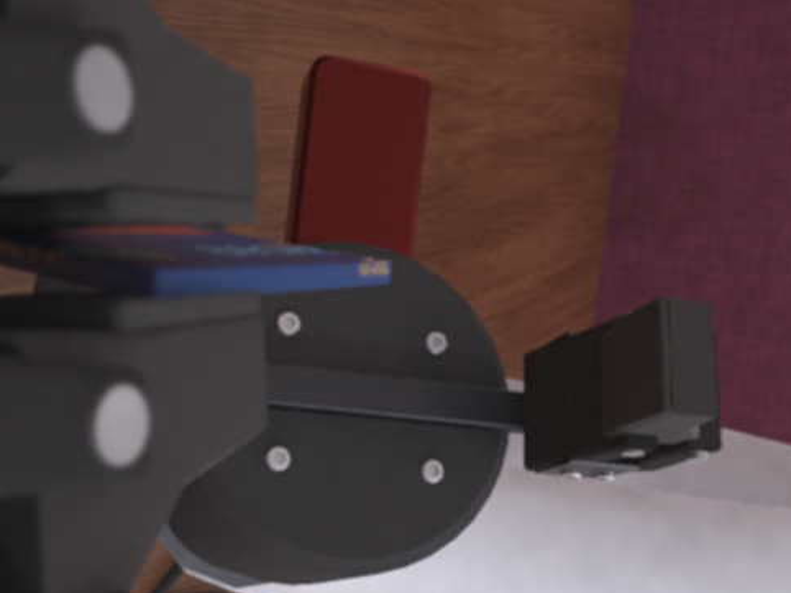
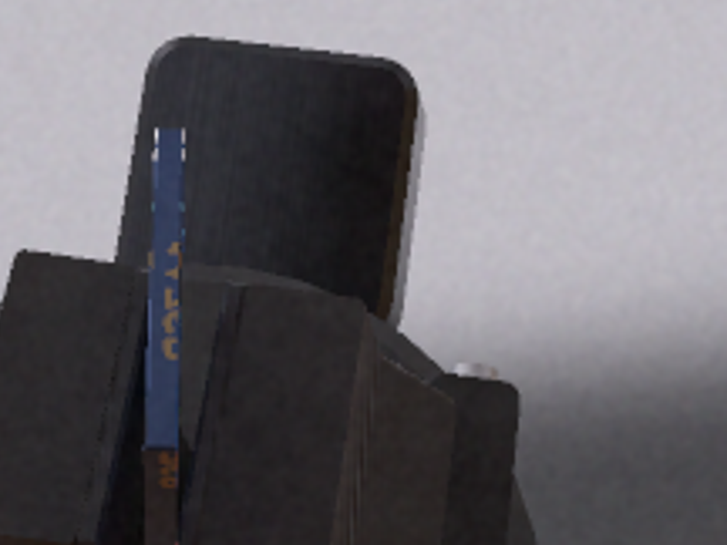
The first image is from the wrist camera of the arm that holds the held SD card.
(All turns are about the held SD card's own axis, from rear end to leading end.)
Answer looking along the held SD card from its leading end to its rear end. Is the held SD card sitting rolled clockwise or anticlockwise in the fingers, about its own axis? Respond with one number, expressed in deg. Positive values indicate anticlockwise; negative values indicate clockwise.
+10
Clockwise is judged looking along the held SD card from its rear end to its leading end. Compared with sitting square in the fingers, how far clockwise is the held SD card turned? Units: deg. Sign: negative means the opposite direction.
+10
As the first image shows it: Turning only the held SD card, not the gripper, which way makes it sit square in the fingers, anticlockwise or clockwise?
anticlockwise
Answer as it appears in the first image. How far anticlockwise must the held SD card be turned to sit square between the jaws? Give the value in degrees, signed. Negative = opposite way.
+10
